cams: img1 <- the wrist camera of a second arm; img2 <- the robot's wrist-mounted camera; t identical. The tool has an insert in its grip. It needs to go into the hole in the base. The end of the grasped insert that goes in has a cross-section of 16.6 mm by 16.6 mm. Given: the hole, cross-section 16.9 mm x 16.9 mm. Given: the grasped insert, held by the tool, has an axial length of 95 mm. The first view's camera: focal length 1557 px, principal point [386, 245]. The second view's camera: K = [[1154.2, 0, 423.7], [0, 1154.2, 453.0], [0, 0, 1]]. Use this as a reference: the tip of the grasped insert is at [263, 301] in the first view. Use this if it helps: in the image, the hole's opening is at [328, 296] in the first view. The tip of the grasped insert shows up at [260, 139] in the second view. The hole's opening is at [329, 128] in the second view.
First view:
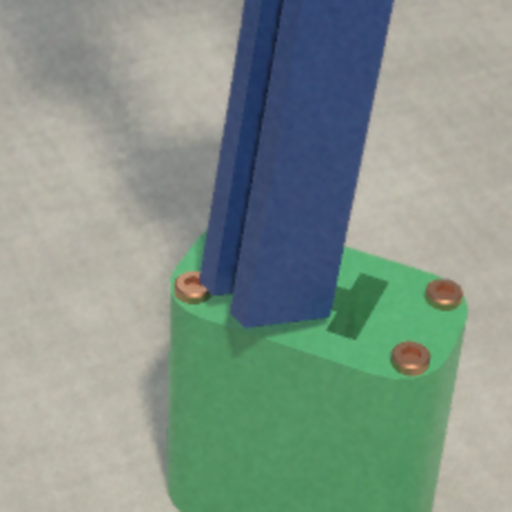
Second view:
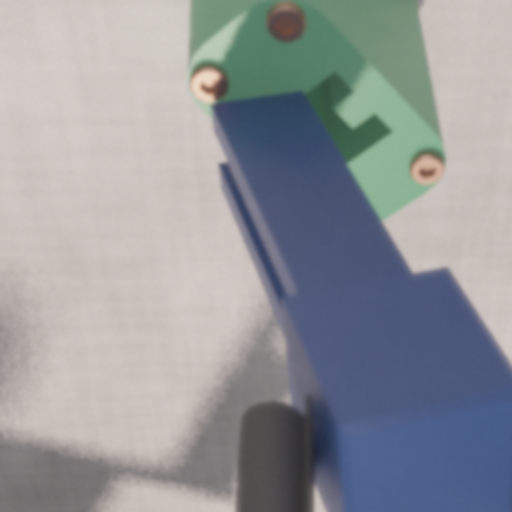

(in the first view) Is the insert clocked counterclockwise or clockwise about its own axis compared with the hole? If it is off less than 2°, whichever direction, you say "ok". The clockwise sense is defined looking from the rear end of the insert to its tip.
clockwise
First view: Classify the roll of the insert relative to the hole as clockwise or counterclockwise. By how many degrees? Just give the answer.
clockwise, 39.0°
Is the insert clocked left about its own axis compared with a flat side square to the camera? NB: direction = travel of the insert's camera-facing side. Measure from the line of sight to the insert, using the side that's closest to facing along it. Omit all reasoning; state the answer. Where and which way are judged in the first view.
no
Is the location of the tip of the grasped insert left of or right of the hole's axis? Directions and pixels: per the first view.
left
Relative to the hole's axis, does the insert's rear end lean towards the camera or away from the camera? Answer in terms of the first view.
away
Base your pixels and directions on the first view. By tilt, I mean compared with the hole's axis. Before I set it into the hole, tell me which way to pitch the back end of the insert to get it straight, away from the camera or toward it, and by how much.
Toward the camera by 15.4°
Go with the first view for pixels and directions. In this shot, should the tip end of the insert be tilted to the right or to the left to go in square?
It should be tilted to the right.
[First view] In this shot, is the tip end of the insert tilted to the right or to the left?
It's tilted to the left.
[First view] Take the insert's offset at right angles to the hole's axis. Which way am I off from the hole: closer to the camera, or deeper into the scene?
Closer to the camera.
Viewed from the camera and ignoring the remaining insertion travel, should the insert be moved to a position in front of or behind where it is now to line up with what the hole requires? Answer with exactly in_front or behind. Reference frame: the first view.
behind
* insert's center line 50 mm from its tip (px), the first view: [314, 22]
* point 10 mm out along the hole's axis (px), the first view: [332, 252]
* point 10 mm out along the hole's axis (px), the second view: [332, 162]
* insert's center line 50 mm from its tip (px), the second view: [335, 286]
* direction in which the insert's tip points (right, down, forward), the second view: [-0.33, -0.63, 0.70]
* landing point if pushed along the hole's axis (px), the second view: [260, 128]
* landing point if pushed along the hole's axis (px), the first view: [262, 315]
